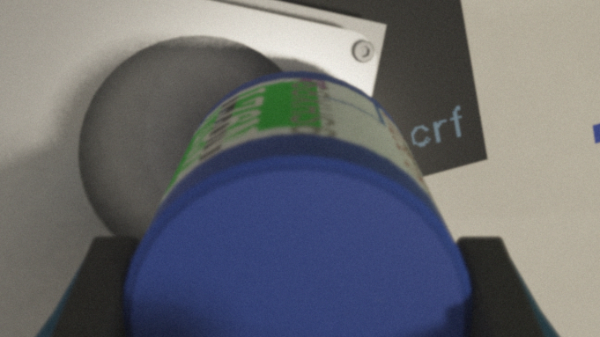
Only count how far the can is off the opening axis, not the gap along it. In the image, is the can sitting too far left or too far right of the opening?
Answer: Right
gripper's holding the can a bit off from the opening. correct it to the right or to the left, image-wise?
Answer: to the left
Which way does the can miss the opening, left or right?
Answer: right
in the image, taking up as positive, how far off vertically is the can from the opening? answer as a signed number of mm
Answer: -6.8 mm
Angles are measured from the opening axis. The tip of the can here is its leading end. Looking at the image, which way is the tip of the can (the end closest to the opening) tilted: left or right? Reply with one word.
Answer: right
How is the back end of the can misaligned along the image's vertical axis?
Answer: Tilted down
